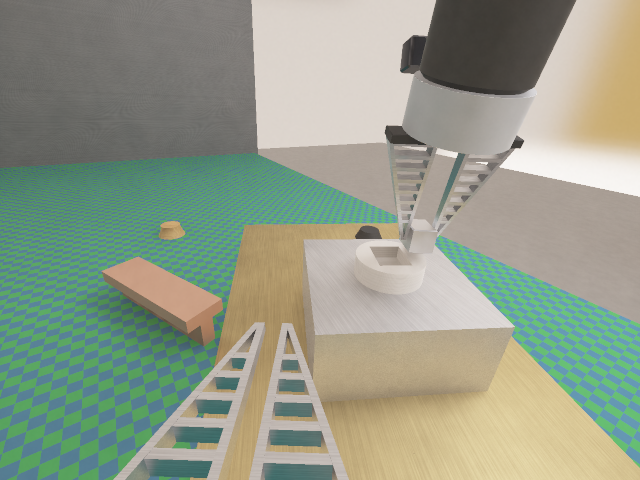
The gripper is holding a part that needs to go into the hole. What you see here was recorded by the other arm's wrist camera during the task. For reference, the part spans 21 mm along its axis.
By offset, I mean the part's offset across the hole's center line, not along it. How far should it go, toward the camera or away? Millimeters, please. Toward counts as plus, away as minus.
+9 mm
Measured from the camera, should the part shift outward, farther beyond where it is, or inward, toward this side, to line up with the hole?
Inward
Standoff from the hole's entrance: 8 mm
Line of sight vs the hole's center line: 63°
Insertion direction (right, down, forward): [-0.05, 0.90, 0.43]
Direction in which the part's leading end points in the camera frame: [-0.08, 0.91, 0.42]
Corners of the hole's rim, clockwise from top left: (369, 246), (398, 246), (412, 265), (379, 265)
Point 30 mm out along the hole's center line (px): (395, 223)
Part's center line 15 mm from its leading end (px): (418, 231)
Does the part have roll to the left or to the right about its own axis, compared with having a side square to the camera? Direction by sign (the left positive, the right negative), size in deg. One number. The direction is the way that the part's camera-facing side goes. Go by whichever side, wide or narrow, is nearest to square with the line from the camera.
-25
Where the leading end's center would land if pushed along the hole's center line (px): (412, 255)
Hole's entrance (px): (389, 255)
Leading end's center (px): (414, 247)
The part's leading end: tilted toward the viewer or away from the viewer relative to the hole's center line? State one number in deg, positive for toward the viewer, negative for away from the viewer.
+2
